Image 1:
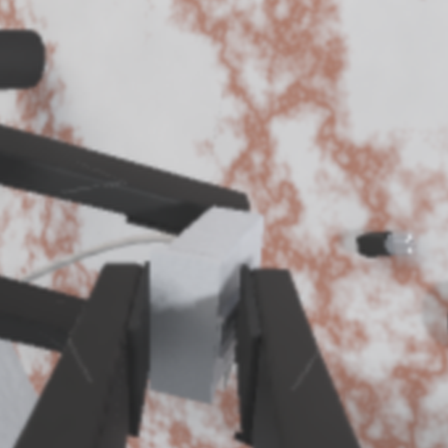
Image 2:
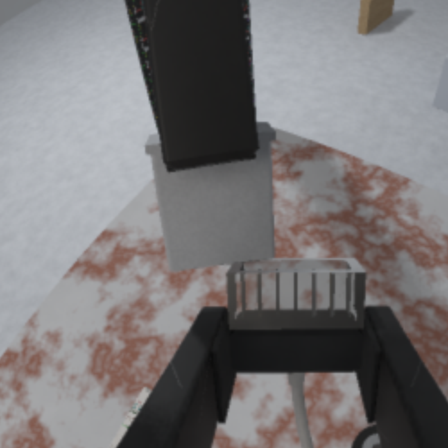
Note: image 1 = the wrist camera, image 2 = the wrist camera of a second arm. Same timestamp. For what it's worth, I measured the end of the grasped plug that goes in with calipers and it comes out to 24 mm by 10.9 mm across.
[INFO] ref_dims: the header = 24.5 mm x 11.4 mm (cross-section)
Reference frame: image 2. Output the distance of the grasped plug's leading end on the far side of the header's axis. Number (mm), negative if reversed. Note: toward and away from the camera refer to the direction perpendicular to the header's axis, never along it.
3.0

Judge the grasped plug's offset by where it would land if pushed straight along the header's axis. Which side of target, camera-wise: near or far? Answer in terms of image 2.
Far.

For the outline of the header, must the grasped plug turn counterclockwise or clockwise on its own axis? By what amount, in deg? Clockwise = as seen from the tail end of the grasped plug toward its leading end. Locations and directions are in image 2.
clockwise, 11°

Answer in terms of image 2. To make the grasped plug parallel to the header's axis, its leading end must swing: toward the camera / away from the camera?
toward

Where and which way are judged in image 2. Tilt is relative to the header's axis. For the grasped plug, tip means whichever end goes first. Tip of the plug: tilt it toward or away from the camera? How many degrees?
Toward, 18°

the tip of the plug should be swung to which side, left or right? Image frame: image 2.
left

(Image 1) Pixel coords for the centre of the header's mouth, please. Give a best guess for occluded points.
[204, 330]

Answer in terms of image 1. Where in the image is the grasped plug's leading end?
[233, 267]

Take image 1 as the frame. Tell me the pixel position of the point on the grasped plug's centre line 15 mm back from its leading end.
[209, 297]

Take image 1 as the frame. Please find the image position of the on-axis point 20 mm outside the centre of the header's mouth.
[201, 386]

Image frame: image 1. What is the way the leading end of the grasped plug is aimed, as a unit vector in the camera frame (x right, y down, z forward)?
[0.33, -0.44, 0.84]

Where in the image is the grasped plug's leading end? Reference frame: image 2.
[220, 254]

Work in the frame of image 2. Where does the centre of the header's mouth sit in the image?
[295, 264]

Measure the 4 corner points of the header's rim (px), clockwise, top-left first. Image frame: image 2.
[244, 260], [346, 260], [352, 269], [239, 270]

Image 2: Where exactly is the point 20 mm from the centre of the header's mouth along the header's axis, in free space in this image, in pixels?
[295, 176]

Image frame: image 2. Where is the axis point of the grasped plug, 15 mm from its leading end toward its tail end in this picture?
[214, 194]

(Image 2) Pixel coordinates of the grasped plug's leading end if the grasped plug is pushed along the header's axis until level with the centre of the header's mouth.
[221, 264]

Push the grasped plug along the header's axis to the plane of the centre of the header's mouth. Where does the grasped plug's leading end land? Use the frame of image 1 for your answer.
[232, 262]

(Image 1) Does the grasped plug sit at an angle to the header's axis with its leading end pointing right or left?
right

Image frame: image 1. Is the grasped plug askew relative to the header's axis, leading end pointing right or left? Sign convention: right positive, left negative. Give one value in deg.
17
